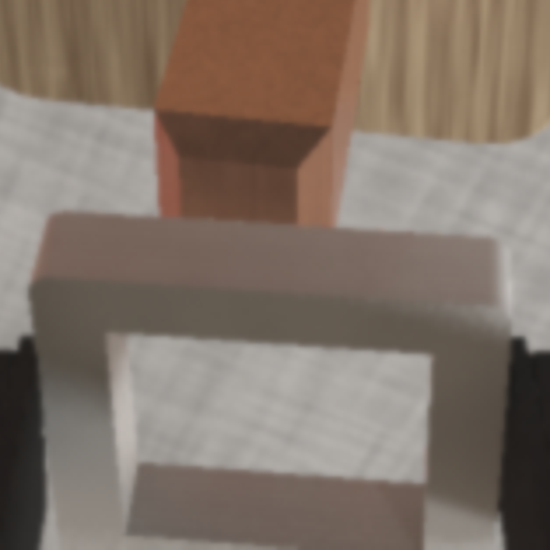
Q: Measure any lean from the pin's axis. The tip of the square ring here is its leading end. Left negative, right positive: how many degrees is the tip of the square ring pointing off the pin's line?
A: -3.4°
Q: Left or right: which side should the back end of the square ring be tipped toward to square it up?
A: Left
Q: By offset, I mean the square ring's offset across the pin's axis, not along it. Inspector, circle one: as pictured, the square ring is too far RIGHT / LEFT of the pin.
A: Right
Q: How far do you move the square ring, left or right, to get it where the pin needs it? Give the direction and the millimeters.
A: 4.5 mm left
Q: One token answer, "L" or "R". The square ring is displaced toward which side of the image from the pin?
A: R
